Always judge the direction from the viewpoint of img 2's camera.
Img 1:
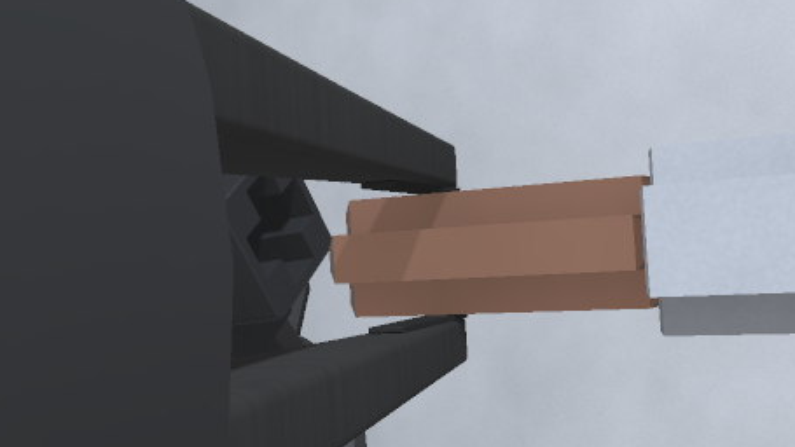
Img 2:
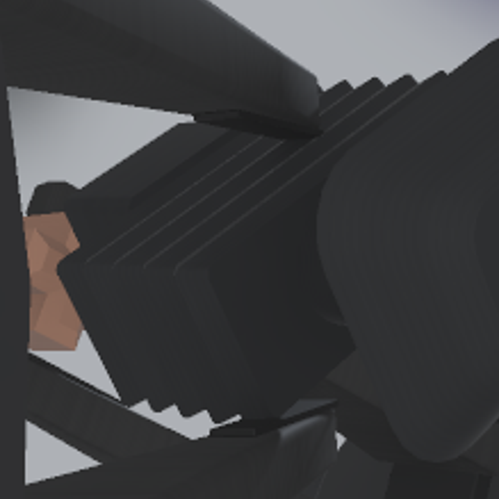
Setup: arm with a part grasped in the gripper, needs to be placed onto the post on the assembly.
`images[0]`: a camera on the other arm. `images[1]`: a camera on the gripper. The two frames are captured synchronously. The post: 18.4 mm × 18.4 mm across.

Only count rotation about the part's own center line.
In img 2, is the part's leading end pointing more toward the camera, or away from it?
away

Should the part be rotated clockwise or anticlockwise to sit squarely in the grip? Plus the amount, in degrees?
clockwise, 29°

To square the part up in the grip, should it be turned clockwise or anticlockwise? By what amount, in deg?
clockwise, 29°

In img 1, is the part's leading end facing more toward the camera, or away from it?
toward
